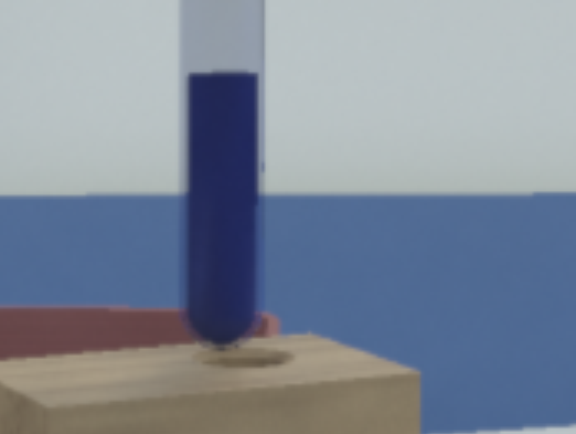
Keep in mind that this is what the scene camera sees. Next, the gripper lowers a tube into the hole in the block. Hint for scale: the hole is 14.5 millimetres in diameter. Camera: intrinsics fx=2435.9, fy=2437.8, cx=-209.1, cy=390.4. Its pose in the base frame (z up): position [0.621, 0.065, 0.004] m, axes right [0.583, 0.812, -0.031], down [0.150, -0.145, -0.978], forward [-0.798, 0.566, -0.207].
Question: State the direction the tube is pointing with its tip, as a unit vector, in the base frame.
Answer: [0.00, 0.00, -1.00]
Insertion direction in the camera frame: [0.03, 0.98, 0.21]

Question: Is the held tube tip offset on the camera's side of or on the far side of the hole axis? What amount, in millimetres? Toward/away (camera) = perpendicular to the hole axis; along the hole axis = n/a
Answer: Can't tell exactly from this view: probably between 11.0 mm to the camera's side and 1.0 mm to the far side. I'd look again from closer, or from another side.
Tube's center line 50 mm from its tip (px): x=222, y=45
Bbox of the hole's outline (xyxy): [199, 349, 287, 366]
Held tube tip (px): x=221, y=349

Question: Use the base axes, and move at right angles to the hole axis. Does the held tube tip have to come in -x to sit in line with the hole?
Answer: No
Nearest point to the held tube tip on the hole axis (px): x=243, y=346

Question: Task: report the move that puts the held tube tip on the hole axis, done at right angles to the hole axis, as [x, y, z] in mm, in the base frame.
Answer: [1.2, 4.0, 0.0]
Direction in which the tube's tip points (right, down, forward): [0.03, 0.98, 0.21]
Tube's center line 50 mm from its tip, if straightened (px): x=222, y=45
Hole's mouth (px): x=243, y=357

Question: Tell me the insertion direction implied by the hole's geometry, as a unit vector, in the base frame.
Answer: [0.00, 0.00, -1.00]
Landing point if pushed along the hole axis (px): x=220, y=359

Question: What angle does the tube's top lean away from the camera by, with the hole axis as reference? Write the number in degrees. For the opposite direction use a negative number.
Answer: 0.0

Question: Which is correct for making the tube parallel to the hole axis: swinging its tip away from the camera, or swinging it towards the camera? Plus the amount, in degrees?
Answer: 0.0 degrees
